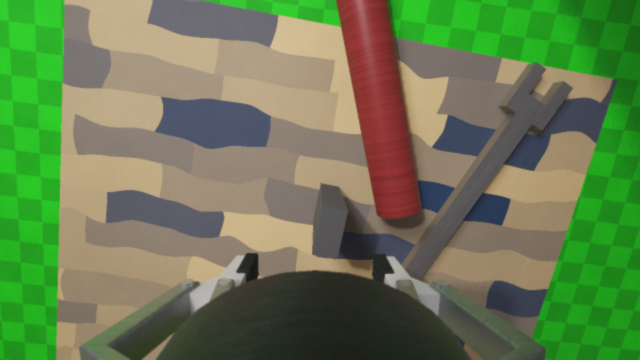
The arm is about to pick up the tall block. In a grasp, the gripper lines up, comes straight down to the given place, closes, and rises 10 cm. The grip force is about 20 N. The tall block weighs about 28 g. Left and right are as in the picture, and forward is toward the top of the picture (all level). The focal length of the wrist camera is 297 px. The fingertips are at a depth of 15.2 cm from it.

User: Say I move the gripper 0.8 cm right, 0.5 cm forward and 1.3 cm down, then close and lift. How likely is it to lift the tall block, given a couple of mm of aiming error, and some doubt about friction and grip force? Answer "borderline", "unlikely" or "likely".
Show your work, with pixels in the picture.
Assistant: Open fingertips: [277, 246] and [383, 246]
Their height above the table: 7.6 cm
Way in: clear.
Between the pads: nothing. They close 0.8 cm short of it.
Answer: unlikely

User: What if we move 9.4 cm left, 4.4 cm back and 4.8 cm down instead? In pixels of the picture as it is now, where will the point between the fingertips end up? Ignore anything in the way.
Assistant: [180, 293]

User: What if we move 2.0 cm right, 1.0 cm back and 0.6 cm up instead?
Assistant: [356, 289]

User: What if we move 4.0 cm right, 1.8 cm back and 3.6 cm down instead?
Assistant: [379, 265]

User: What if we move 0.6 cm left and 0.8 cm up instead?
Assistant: [303, 272]

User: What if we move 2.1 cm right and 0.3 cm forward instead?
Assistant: [357, 259]

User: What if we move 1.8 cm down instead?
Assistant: [315, 250]

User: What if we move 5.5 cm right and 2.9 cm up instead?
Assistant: [447, 296]

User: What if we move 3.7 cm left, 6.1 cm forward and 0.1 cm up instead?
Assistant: [236, 145]
